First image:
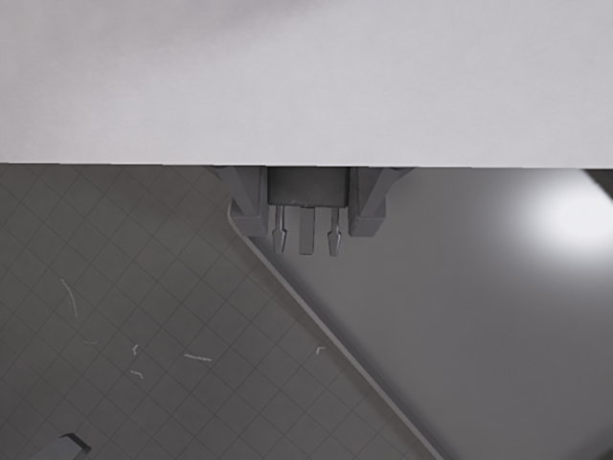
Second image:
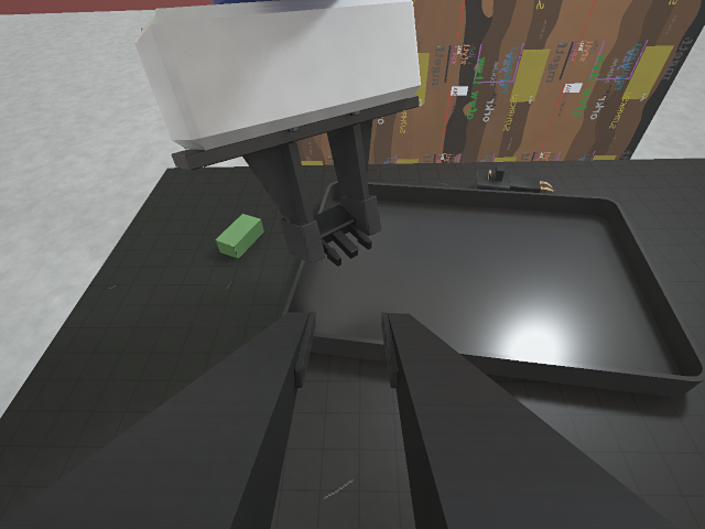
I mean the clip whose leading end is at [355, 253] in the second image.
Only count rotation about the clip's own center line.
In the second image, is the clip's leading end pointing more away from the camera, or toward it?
toward
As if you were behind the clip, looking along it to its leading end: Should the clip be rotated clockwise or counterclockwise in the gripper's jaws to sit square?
counterclockwise
